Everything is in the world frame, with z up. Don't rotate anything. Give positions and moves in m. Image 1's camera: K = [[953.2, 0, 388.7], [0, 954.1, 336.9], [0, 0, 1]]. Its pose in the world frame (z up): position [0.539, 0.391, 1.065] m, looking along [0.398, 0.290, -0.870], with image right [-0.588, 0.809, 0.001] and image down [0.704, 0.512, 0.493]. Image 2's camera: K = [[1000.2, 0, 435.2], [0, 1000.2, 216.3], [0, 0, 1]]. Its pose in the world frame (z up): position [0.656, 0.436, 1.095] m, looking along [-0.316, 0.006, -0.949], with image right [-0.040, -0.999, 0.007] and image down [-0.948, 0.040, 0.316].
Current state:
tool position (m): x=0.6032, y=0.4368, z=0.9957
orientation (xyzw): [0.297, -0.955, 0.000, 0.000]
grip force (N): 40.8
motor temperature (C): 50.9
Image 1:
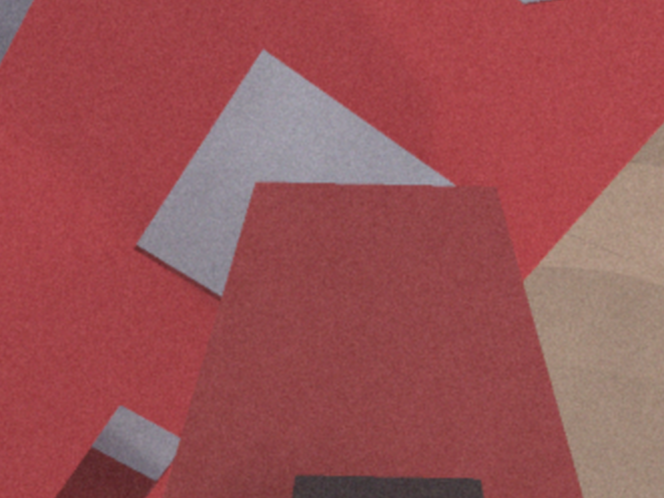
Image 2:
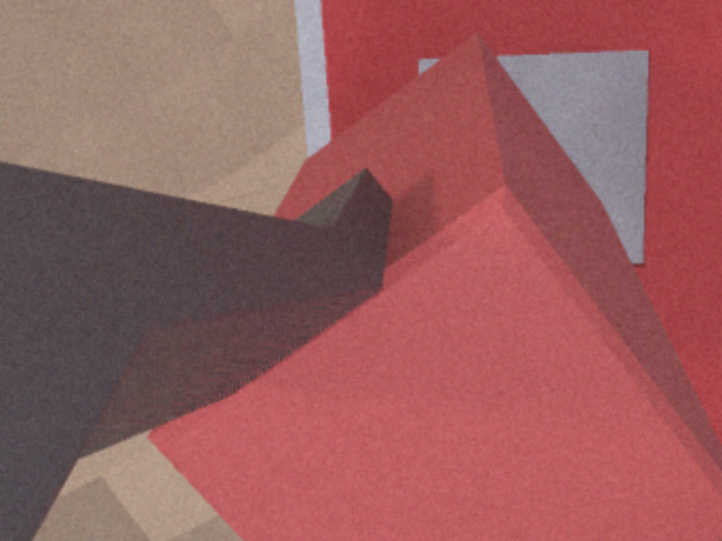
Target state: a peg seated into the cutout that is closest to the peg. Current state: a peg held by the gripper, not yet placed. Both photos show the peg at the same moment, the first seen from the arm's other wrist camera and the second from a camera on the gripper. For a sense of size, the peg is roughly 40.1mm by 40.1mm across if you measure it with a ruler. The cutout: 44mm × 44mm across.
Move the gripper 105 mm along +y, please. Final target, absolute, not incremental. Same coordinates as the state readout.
x=0.6032, y=0.5418, z=0.9957
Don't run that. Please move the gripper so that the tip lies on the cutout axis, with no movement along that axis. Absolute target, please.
x=0.6032, y=0.4207, z=0.9957
